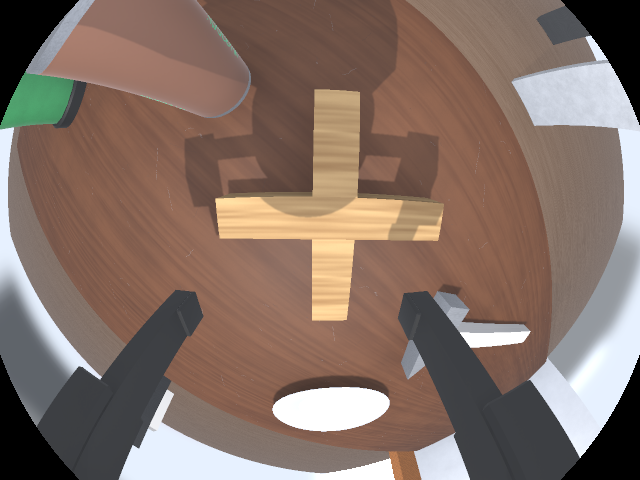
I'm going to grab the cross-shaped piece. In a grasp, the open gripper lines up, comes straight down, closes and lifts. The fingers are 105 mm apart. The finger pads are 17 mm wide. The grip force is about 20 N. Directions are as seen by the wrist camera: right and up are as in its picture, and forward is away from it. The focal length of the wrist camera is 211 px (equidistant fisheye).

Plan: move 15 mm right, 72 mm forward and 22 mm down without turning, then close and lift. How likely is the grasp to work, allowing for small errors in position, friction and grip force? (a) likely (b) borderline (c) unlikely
a

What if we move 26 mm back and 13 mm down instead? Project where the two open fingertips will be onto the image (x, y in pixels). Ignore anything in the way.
(176, 346) and (418, 352)

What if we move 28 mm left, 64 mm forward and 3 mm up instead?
(211, 277) and (337, 279)

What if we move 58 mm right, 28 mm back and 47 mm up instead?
(300, 200) and (519, 212)

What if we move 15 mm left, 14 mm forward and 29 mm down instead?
(197, 338) and (363, 346)

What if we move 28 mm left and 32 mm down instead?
(172, 347) and (345, 363)

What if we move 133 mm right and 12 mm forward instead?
(437, 298) and (530, 280)

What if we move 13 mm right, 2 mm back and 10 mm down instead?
(222, 325) and (422, 322)
